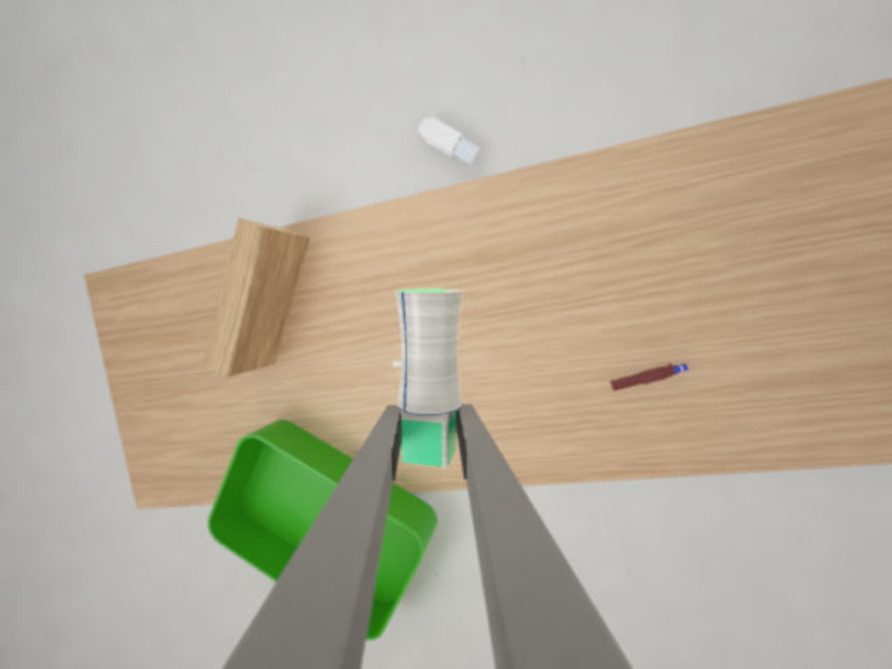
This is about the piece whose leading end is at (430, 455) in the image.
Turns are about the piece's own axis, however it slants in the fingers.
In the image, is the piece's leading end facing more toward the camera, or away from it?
Away
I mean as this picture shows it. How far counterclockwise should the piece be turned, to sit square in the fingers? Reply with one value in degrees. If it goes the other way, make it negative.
15
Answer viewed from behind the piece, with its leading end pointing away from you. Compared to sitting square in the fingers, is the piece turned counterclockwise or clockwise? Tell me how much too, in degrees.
15° clockwise
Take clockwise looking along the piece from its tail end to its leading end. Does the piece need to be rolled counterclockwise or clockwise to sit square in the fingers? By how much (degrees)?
15° counterclockwise
